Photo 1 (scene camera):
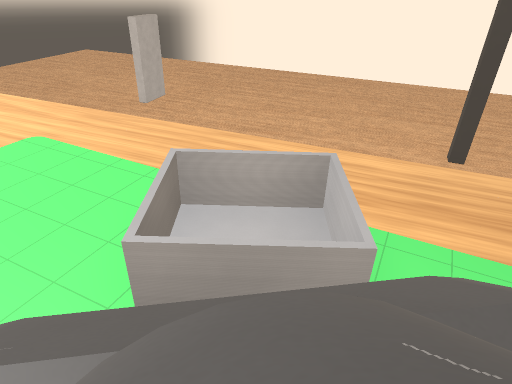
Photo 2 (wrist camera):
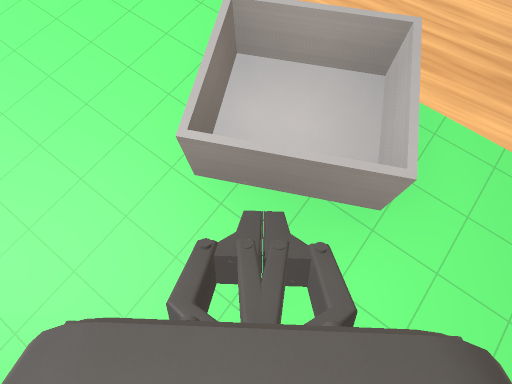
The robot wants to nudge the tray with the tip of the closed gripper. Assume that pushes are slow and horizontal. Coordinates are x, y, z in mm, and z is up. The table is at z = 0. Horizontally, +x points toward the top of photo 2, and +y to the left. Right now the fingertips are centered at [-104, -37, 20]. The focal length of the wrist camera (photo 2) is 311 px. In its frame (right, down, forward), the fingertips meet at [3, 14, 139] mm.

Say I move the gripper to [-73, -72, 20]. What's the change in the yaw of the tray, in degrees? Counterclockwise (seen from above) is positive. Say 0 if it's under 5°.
15

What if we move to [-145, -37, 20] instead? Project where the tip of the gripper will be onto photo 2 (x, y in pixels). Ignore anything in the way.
[264, 324]

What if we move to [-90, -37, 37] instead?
[263, 180]
